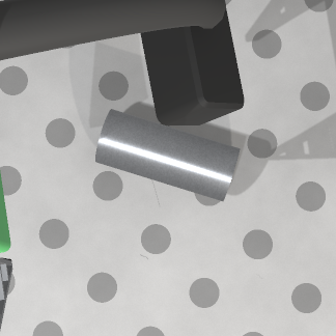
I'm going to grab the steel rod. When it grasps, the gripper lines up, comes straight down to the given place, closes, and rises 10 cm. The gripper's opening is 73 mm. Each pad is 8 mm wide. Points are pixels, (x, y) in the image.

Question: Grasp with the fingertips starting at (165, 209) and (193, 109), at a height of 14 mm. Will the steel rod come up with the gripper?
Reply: Yes.
